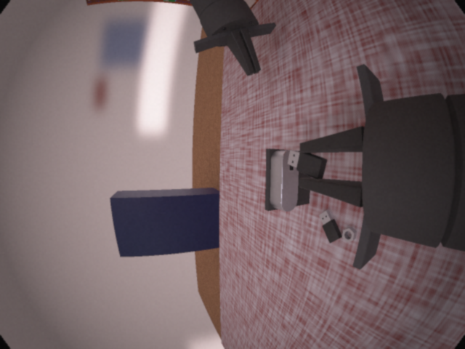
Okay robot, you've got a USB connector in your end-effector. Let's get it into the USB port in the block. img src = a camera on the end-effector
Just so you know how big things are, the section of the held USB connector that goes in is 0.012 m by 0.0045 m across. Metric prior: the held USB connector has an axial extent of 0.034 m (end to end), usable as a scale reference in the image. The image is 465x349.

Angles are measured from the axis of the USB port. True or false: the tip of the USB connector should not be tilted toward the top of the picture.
True
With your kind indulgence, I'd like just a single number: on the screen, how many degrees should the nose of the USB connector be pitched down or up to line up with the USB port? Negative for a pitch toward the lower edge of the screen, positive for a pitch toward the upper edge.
-15.8°
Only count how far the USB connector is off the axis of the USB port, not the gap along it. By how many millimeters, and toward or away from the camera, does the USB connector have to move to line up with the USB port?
11.6 mm away from the camera.
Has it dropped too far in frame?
No
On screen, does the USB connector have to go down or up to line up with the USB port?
Down
